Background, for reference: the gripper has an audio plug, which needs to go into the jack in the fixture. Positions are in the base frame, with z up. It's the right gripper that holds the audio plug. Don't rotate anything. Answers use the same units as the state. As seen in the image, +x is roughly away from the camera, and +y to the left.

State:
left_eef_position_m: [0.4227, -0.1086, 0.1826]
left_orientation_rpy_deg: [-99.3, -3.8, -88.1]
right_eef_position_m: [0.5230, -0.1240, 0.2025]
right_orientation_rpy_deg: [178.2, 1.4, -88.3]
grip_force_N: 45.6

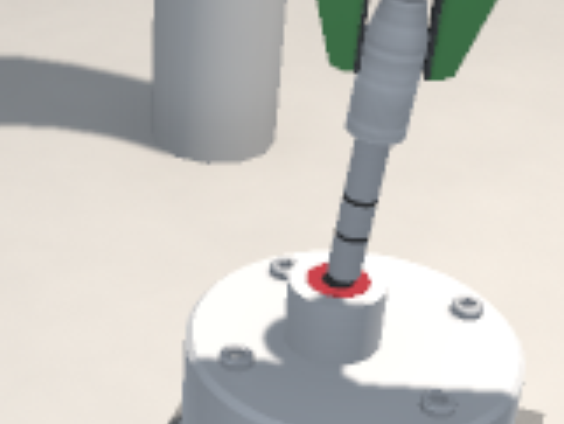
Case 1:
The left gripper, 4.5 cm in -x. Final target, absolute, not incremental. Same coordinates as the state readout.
[0.3777, -0.1086, 0.1826]

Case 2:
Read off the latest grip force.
45.6 N
